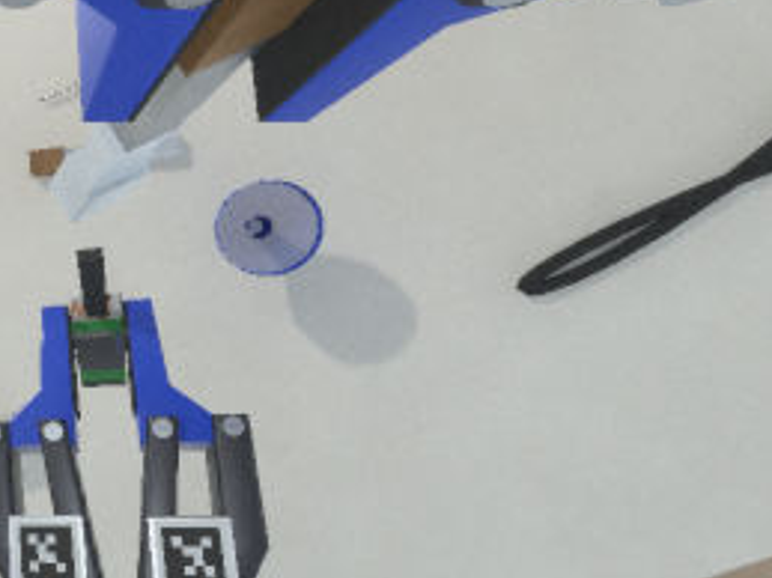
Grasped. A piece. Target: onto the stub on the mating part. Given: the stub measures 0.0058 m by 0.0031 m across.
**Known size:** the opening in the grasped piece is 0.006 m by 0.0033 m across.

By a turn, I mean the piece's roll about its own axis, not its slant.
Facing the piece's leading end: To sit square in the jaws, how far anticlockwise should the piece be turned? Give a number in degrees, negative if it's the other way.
27

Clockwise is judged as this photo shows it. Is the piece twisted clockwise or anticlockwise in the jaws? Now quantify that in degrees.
Anticlockwise, 27°
